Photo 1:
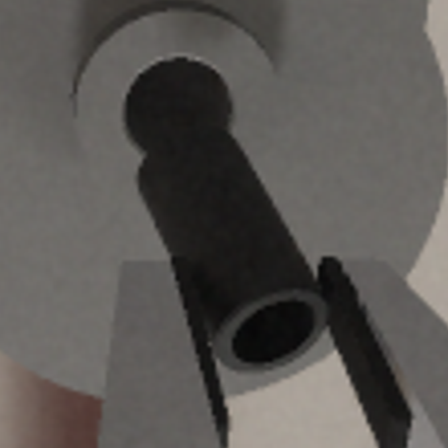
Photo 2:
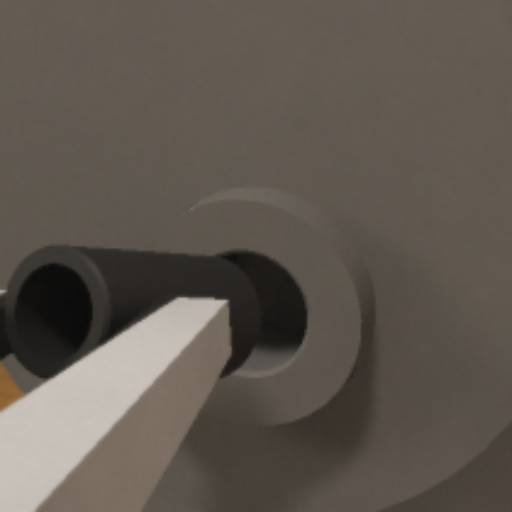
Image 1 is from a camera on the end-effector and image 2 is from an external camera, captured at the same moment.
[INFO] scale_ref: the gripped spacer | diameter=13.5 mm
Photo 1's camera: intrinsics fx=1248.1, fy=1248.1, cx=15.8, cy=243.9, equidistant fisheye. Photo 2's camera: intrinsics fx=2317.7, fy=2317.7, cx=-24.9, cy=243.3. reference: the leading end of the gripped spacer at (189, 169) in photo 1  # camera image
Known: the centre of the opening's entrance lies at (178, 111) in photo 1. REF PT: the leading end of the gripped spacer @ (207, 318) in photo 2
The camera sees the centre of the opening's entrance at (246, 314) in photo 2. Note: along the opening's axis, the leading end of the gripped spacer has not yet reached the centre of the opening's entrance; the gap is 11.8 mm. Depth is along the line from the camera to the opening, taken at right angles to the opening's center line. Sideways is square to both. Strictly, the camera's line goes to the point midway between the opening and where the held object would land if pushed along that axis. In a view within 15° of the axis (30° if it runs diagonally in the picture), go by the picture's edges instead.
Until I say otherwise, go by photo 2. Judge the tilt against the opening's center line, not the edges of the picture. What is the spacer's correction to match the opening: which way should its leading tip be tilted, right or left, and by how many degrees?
Left, 15.1 degrees
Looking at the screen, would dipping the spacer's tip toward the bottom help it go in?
No
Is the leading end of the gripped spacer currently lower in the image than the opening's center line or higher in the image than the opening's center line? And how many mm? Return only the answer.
3.3 mm higher
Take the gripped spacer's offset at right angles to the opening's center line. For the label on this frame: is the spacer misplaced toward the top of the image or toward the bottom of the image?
Top
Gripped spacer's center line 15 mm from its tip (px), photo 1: (233, 252)
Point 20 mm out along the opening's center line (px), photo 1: (200, 169)
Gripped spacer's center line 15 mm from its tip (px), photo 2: (127, 315)
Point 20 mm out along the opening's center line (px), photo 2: (183, 371)
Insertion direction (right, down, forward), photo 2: [0.43, -0.28, 0.86]
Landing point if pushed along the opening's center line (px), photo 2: (244, 286)
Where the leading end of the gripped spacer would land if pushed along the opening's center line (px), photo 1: (177, 134)
